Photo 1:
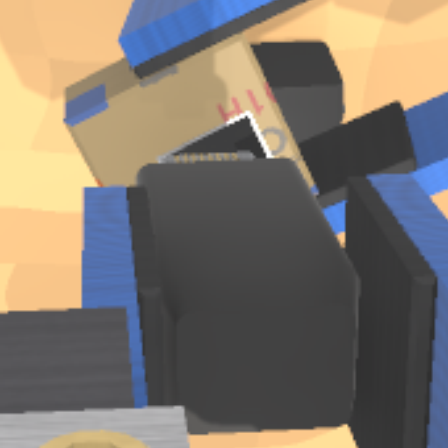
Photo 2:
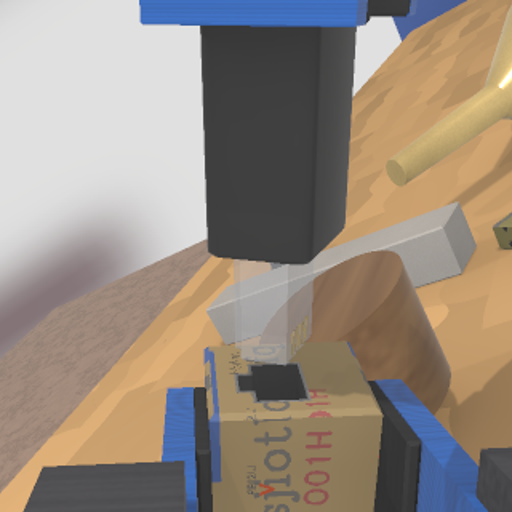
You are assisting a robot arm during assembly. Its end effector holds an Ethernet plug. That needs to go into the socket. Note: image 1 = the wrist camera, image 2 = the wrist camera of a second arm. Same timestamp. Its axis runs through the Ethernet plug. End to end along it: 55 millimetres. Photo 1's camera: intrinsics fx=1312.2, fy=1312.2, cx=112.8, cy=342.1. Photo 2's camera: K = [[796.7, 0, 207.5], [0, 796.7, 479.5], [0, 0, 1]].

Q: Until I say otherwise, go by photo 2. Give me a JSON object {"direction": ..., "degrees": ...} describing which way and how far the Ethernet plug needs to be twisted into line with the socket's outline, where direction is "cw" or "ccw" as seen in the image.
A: {"direction": "ccw", "degrees": 25}
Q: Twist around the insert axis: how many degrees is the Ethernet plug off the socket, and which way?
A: 25°, clockwise
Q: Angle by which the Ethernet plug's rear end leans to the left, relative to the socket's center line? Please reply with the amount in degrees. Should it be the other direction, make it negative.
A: 0
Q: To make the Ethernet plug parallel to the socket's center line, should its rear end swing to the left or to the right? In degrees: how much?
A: 0°
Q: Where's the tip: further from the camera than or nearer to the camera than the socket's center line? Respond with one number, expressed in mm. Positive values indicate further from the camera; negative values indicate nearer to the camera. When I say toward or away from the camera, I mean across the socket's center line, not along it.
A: 2.1
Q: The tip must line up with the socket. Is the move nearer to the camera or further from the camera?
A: Nearer
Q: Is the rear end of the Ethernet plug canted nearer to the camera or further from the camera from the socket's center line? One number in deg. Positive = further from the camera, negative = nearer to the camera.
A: 0
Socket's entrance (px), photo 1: (216, 161)
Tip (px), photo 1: (204, 178)
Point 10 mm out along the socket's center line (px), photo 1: (224, 185)
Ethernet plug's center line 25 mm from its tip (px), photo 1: (227, 249)
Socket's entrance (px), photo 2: (277, 381)
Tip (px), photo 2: (277, 347)
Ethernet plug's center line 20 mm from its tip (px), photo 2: (279, 204)
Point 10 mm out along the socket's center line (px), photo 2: (279, 315)
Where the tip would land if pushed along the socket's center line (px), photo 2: (276, 375)
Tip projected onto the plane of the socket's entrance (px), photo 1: (201, 168)
